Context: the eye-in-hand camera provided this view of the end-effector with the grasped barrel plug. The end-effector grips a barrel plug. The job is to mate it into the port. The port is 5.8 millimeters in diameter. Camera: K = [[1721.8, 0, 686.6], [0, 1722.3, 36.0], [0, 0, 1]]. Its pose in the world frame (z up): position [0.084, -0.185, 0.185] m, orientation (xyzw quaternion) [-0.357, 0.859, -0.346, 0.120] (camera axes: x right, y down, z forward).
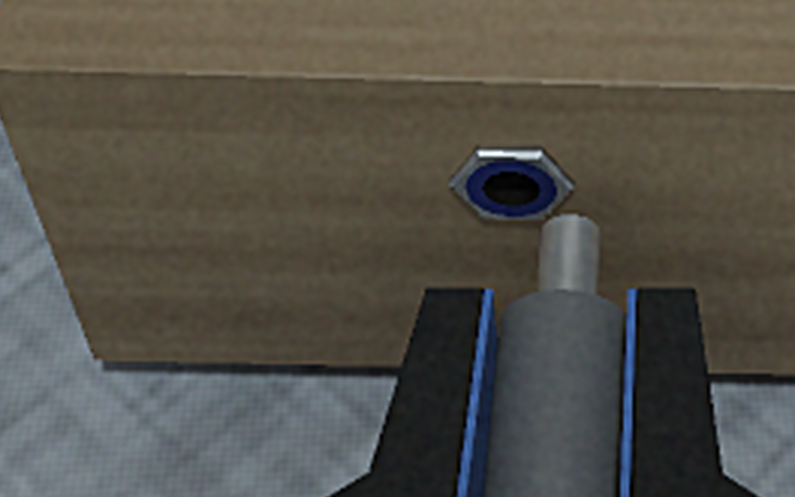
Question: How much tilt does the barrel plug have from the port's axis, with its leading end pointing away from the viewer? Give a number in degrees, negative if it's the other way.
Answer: 0

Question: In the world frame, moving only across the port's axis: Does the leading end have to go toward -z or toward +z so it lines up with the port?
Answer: -z

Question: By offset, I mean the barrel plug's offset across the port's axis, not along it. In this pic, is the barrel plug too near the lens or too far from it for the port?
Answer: Too near

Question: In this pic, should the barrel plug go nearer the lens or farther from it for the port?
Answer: Farther

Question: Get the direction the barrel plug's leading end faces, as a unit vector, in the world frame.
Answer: [0.70, -0.72, 0.01]

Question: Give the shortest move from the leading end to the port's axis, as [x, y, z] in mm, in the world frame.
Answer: [4.7, 4.6, -9.7]

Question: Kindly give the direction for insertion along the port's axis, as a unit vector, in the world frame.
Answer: [0.70, -0.71, 0.00]

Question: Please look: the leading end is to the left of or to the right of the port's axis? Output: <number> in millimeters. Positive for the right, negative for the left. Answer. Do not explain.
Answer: 6.0

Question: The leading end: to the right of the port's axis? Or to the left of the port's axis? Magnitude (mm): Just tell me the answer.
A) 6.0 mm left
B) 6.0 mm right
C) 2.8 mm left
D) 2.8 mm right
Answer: B

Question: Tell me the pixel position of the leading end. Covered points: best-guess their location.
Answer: (571, 225)

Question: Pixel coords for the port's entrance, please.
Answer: (511, 189)

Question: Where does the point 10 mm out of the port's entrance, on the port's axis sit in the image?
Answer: (504, 270)

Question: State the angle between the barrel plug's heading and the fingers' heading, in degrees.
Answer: 11°

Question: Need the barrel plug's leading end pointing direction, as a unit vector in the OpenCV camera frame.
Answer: [0.00, -0.74, 0.67]

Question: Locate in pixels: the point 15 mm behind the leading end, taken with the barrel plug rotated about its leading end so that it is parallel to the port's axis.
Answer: (563, 365)

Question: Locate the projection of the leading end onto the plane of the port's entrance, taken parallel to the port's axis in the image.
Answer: (576, 129)

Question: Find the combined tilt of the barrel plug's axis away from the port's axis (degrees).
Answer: 1°
